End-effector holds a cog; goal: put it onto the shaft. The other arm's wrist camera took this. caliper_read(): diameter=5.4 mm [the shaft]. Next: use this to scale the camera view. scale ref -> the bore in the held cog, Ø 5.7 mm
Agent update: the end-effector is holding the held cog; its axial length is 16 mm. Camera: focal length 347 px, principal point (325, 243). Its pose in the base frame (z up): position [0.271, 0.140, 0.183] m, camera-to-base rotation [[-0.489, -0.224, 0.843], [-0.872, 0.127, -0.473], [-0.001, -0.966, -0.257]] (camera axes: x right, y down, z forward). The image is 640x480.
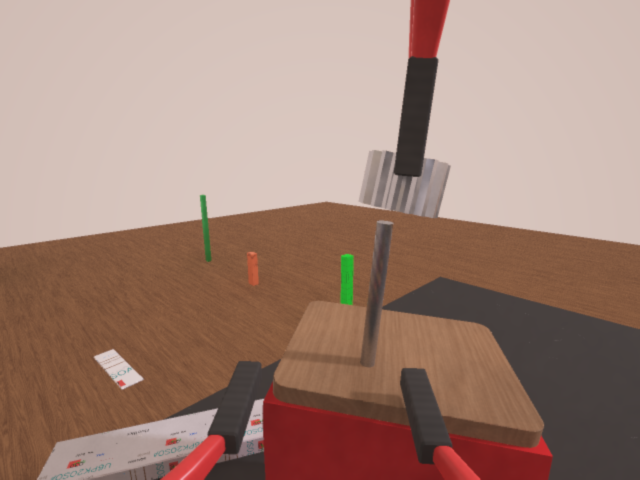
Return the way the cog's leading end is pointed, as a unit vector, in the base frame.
[0.03, 0.21, -0.98]
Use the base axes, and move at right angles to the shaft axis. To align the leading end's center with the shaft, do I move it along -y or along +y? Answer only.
+y
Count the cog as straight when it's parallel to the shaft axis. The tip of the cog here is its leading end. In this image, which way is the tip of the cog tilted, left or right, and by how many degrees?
Left, 6 degrees
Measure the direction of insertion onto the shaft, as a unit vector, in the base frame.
[0.05, 0.06, -1.00]
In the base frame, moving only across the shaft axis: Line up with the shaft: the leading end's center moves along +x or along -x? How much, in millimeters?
+x, 4 mm
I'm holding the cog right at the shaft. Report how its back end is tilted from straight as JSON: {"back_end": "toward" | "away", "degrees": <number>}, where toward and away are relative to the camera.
{"back_end": "away", "degrees": 6}
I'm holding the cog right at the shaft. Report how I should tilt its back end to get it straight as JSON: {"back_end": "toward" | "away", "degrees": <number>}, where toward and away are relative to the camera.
{"back_end": "toward", "degrees": 6}
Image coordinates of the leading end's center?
(397, 209)
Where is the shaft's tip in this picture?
(385, 222)
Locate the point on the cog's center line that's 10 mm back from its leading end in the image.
(404, 178)
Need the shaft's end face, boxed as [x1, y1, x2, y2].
[376, 220, 393, 224]
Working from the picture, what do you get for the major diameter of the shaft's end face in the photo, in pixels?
16 px
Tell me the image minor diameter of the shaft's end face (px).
3 px
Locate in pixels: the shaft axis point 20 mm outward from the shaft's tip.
(392, 160)
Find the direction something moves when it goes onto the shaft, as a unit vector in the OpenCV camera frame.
[-0.08, 0.96, 0.27]
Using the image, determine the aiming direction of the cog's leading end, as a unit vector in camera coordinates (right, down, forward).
[-0.19, 0.97, 0.18]
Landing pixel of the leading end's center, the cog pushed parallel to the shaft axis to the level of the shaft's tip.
(395, 224)
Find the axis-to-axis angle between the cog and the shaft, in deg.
9 deg
